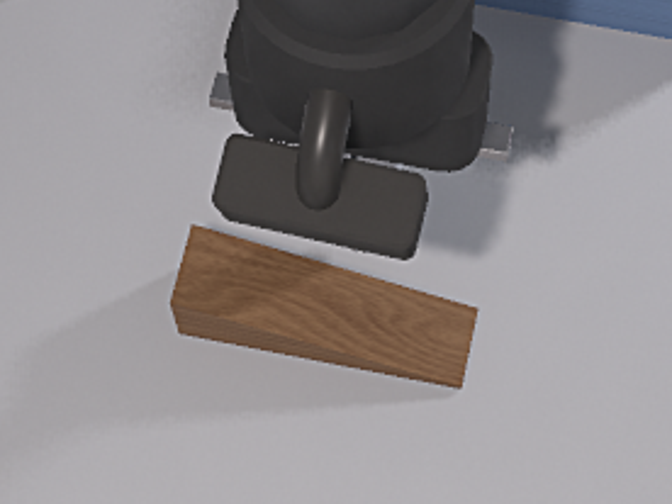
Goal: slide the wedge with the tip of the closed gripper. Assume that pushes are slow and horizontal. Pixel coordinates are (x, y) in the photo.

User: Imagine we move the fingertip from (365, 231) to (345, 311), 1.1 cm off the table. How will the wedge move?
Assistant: It slides, and turns clockwise by about 25° (seen from above).
